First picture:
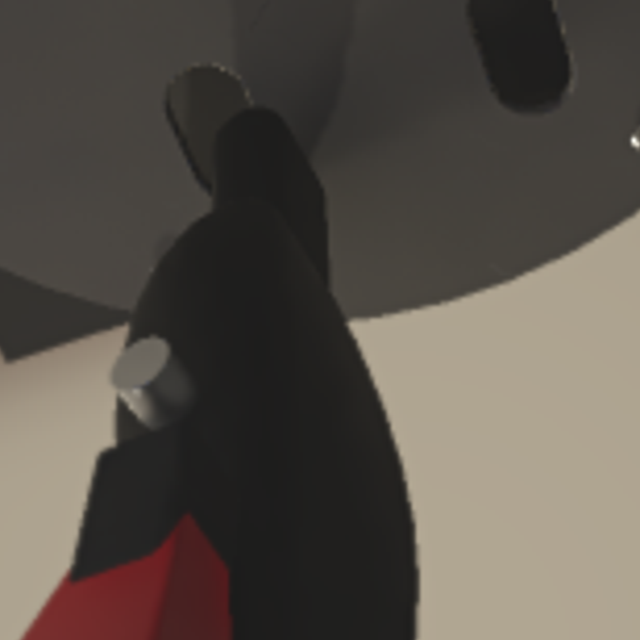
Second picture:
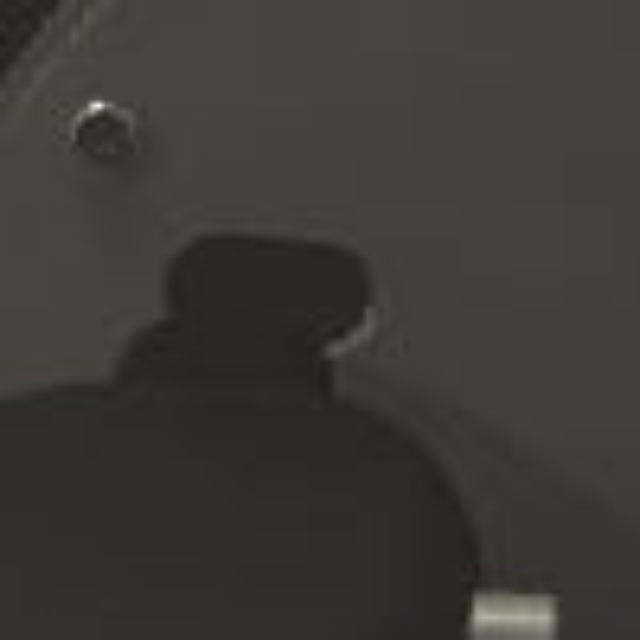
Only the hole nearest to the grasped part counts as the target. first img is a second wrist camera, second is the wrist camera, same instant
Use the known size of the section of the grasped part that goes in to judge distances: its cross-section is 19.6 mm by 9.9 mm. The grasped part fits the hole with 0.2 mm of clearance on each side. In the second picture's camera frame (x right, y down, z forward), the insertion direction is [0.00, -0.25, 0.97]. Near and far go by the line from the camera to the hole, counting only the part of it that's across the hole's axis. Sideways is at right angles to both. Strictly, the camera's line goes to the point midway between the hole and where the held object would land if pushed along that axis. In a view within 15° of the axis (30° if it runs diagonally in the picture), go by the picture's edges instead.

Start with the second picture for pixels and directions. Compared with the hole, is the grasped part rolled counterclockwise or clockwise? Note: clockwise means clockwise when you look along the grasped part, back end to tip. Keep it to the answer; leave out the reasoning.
Counterclockwise
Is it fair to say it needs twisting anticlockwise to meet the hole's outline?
No
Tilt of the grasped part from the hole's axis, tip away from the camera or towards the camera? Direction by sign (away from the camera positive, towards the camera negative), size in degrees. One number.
4
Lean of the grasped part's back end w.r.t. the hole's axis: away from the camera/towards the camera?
Towards
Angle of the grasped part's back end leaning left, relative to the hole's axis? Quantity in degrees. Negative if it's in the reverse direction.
9
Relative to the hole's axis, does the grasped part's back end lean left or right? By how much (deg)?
Left, 9 degrees
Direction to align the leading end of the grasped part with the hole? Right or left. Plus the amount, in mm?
Right, 5.5 mm
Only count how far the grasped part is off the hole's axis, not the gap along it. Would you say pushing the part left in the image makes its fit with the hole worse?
Yes
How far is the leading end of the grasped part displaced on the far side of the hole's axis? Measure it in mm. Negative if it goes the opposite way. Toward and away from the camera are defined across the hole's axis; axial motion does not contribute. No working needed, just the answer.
3.6
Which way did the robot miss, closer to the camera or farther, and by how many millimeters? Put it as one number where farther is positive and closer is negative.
+3.6 mm
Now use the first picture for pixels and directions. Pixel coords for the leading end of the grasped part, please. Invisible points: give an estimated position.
(270, 149)
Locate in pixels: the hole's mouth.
(220, 134)
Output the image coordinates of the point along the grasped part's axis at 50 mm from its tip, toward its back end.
(274, 433)
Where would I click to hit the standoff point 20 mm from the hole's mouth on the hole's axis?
(204, 209)
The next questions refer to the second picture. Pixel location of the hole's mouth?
(270, 296)
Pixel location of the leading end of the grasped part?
(231, 358)
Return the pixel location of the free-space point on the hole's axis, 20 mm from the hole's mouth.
(297, 357)
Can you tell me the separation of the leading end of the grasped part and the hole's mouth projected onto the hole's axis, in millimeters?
2.2 mm
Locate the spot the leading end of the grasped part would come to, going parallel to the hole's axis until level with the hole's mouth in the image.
(229, 352)
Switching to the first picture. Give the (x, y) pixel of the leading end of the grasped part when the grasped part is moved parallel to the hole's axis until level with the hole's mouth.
(271, 142)
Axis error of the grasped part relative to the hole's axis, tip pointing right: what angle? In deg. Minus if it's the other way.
-6
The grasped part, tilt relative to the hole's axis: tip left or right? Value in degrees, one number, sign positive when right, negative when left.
-6
